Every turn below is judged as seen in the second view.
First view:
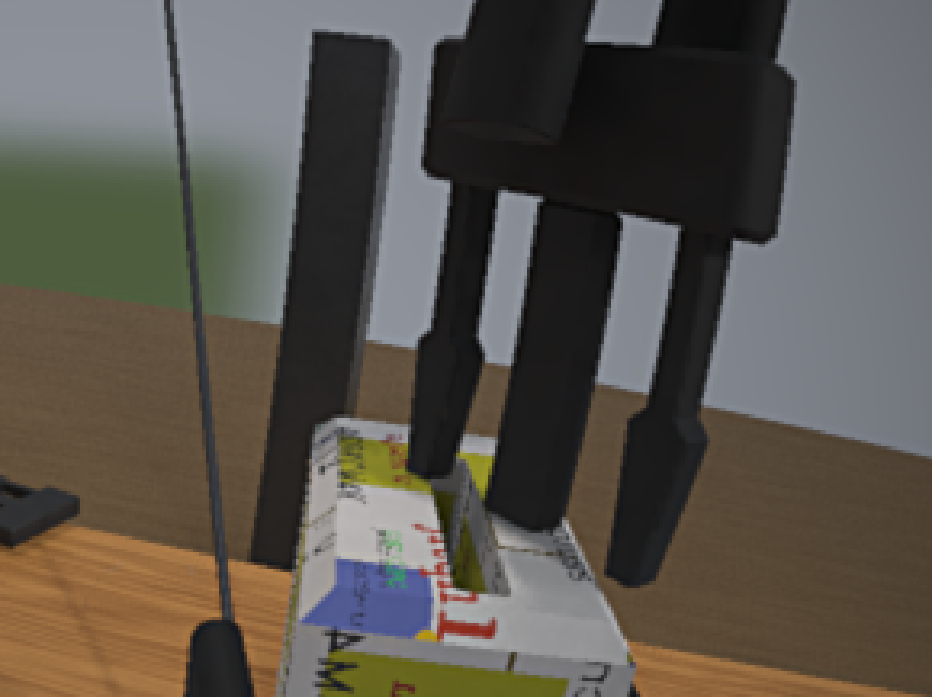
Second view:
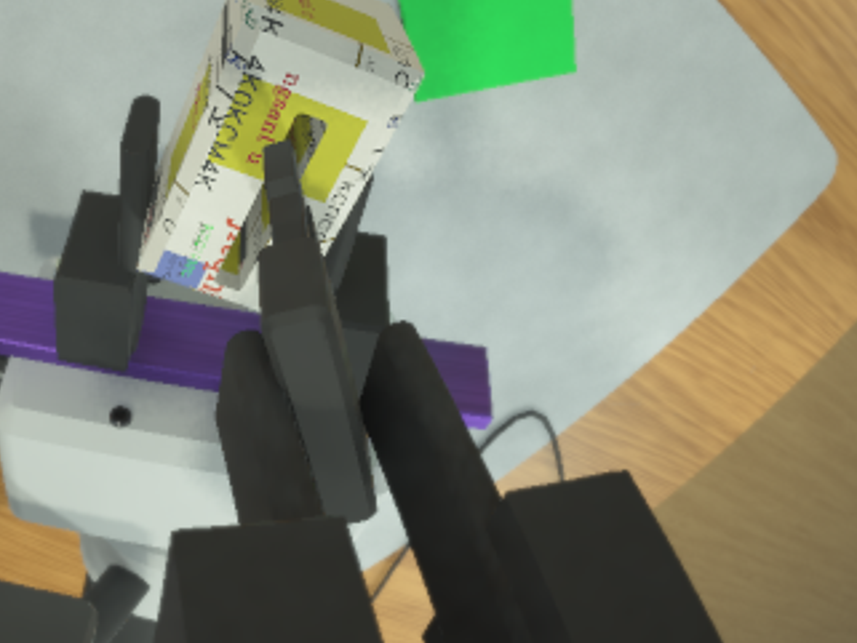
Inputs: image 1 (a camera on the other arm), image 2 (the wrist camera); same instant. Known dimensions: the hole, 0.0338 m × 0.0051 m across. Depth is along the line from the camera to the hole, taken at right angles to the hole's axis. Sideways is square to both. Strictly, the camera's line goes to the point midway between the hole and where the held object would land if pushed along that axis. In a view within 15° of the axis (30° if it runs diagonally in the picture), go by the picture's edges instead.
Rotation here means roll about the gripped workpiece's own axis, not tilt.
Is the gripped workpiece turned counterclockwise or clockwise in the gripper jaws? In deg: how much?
22 deg counterclockwise
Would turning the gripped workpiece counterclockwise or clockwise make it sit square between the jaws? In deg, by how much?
22 deg clockwise
